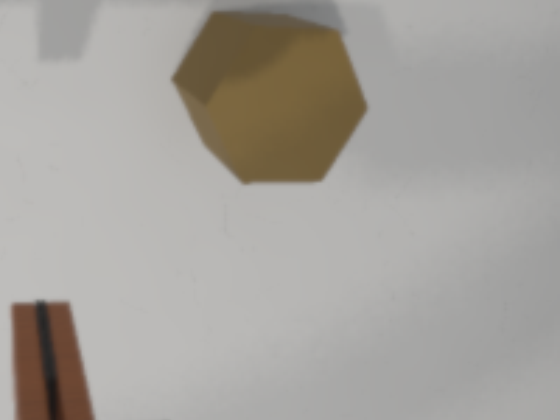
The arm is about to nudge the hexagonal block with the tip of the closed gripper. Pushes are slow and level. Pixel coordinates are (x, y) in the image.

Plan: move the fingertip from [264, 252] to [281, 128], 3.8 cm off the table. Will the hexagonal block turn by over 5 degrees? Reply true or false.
false
